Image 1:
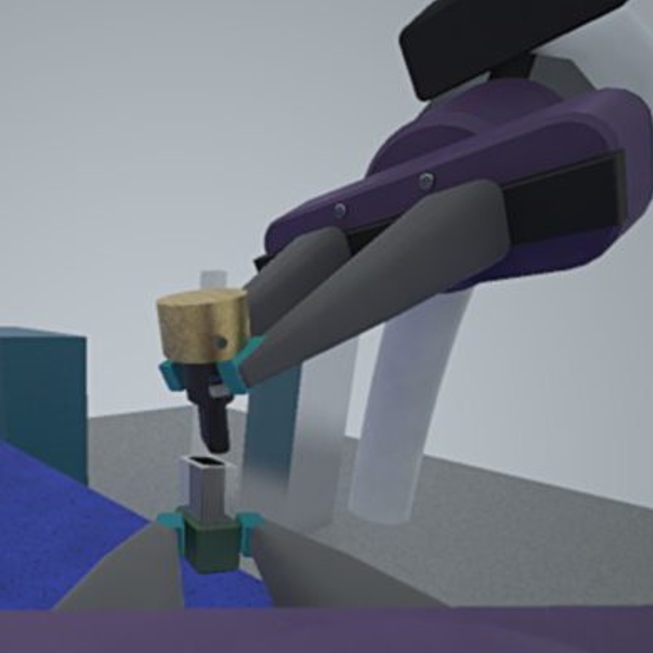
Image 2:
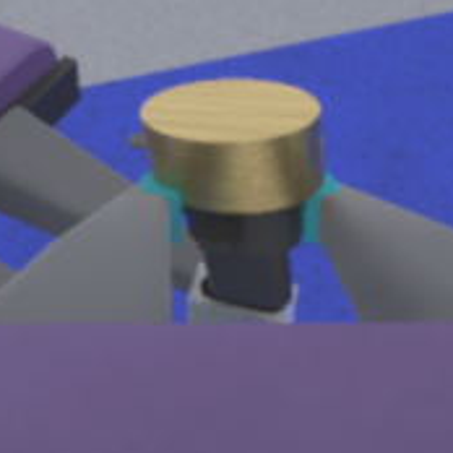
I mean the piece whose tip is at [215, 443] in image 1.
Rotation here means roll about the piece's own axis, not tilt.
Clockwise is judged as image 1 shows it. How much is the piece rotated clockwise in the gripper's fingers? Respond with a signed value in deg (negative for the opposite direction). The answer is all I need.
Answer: 25

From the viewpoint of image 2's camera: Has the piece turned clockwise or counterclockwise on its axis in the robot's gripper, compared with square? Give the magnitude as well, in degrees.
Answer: 25° clockwise

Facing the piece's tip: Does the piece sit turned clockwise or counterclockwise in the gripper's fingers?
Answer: counterclockwise
